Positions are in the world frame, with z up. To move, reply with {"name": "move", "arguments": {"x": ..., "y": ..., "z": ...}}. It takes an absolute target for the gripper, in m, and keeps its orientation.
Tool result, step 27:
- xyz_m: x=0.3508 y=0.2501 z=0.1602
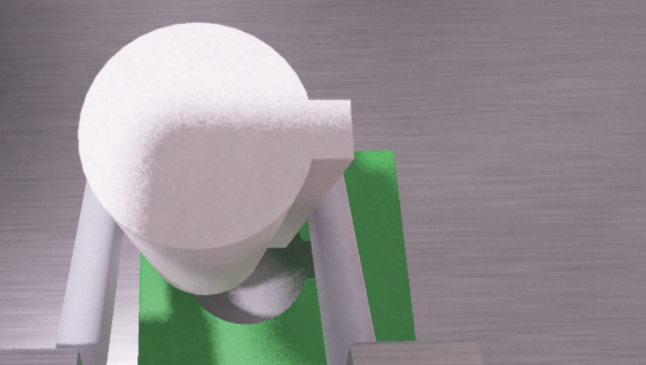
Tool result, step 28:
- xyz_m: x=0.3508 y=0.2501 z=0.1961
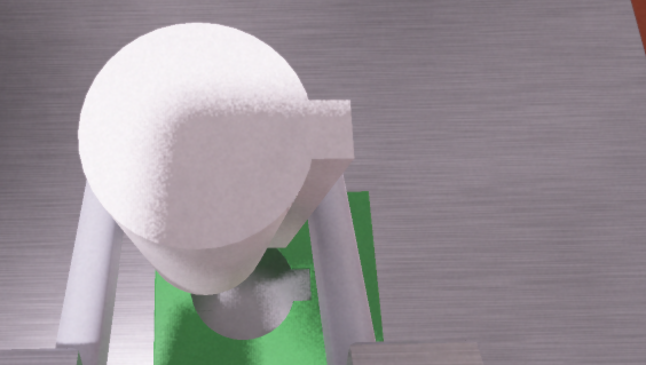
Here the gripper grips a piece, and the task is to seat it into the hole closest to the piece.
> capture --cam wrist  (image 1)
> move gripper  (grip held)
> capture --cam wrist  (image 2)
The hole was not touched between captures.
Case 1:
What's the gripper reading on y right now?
0.2501
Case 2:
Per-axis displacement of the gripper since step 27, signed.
x=0.0000 y=0.0000 z=0.0359
